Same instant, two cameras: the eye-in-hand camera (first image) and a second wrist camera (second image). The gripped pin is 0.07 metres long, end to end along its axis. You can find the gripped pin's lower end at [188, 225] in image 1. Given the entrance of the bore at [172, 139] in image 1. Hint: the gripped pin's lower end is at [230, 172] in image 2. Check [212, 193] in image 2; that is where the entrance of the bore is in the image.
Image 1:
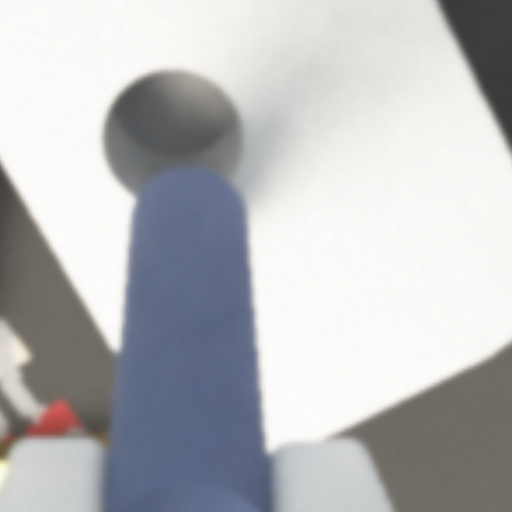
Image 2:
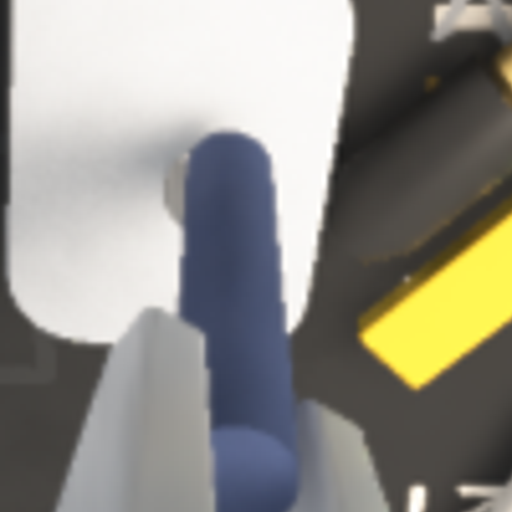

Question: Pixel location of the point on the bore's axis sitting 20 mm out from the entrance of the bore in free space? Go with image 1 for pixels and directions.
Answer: [167, 194]

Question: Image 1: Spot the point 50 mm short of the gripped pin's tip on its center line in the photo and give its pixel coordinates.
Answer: [188, 437]

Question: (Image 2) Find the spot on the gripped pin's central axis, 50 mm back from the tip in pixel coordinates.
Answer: [232, 364]

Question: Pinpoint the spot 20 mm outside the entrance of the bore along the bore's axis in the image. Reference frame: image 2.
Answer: [210, 261]

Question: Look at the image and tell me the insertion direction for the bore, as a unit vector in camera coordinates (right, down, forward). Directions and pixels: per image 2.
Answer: [0.00, -0.56, 0.83]

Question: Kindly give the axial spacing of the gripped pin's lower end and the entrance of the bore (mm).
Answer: 7 mm

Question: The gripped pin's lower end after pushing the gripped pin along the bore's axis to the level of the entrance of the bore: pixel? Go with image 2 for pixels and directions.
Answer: [230, 151]

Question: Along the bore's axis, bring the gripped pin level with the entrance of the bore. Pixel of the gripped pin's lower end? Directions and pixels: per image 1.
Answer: [189, 206]

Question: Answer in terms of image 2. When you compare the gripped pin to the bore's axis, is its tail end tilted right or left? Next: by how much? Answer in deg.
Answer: right, 1°

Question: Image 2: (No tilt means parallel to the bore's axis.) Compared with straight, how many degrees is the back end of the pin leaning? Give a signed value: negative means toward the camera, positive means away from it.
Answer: -2°

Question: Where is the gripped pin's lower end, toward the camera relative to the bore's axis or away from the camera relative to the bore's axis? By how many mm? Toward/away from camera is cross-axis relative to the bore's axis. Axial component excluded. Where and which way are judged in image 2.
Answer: toward, 7 mm

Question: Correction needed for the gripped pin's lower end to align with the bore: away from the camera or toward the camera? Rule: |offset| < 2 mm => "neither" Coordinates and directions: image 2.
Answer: away

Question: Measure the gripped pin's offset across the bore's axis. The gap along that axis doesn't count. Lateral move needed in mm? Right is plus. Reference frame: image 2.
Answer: -2 mm

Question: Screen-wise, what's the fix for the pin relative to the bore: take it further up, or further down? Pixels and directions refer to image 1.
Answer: Take it further up on the screen.

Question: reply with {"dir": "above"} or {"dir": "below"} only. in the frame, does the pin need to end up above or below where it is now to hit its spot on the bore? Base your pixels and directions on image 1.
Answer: {"dir": "above"}
